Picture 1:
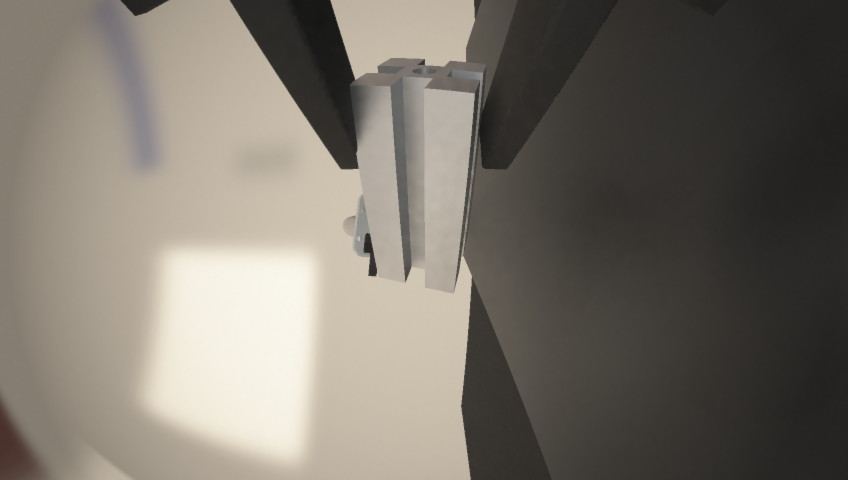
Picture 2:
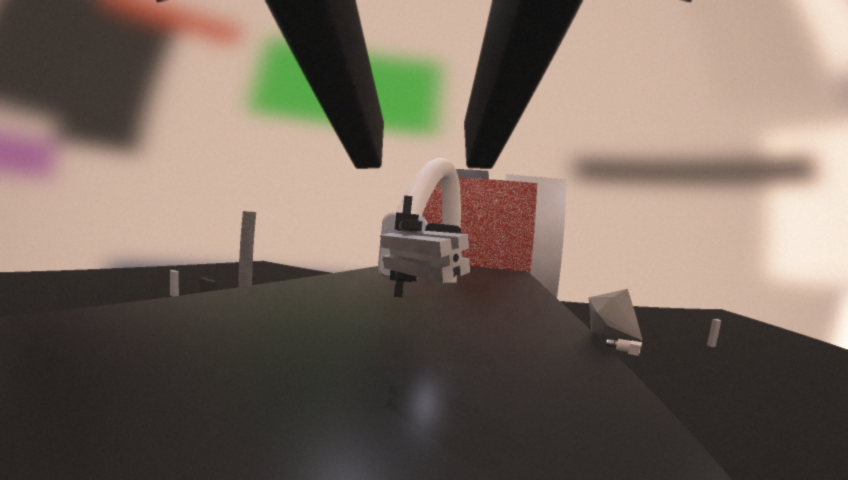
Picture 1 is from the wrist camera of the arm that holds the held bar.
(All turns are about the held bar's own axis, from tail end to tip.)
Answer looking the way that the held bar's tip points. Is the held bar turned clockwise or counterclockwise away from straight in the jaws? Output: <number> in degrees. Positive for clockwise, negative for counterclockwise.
15
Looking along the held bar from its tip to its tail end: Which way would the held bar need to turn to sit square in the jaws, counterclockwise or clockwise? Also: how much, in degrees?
15° clockwise
